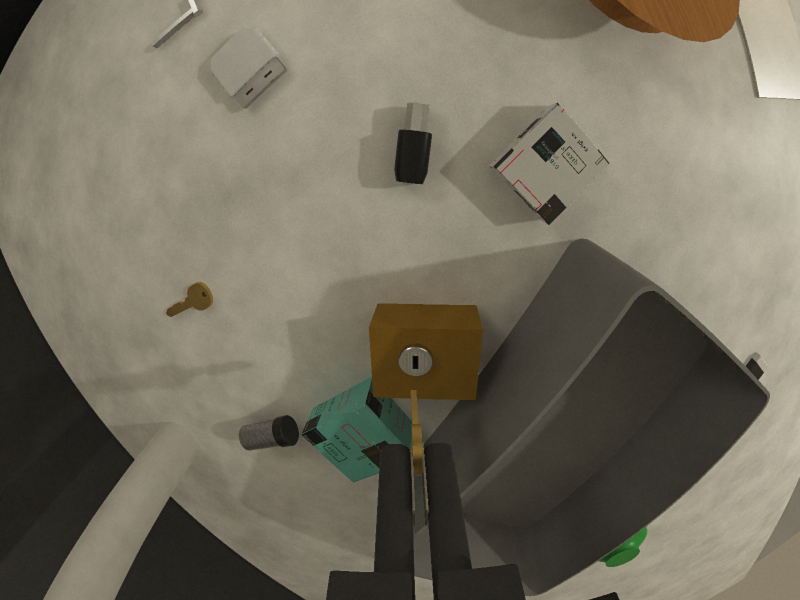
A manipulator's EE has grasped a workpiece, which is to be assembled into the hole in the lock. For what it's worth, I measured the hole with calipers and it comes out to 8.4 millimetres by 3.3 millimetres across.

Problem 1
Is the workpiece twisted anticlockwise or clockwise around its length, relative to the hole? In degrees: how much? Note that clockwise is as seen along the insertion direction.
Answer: 0°
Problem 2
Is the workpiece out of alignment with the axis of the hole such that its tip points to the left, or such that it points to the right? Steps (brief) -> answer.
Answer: Tip at [413, 393]
30 mm back along its center line: [415, 434]
If it were straight, that would be at [409, 435]
The difference has a component of 6.2 px to the right
At about 2.41 px/mm, that's 6.2 / 2.41 = 2.6 mm
Its back end leans asin(2.6 / 30) = 5° that way, so its tip points to the left
=> Left
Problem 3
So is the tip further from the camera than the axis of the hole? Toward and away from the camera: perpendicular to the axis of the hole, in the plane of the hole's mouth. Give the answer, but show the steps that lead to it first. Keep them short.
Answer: Tip at [413, 393], hole at [415, 362]
Gap along the axis ≈ 25.4 mm
Pushed straight in, it lands at [415, 364]
Its miss has a component of 2.4 px further from the camera
Scale that way ≈ 1.55 px/mm
Offset = 2.4 / 1.55 = 1.5 mm
=> Yes
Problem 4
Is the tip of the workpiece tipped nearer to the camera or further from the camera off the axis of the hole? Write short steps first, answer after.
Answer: Tip at [413, 393]
30 mm back along its center line: [415, 434]
If it were straight, that would be at [409, 435]
The difference has a component of 2.0 px nearer to the camera
At about 1.7 px/mm, that's 2.0 / 1.7 = 1.2 mm
Its back end leans asin(1.2 / 30) = 2° that way, so its tip points further from the camera
=> Further
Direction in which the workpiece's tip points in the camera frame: [0.00, -0.35, 0.94]
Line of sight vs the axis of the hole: 32°
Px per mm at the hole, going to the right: 1.9
